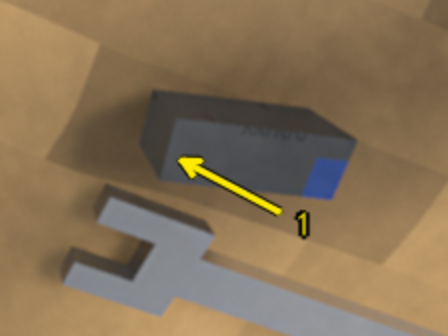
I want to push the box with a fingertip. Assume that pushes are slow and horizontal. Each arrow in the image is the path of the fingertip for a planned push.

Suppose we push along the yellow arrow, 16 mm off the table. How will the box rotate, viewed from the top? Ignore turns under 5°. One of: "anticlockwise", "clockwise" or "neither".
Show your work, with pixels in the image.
The push goes from [278, 211] to [182, 160].
In the image, it goes mostly left.
The center of mass is at [238, 142].
The push's line passes below the center of mass.
Pushing left, below the center of mass, turns it clockwise.
Answer: clockwise
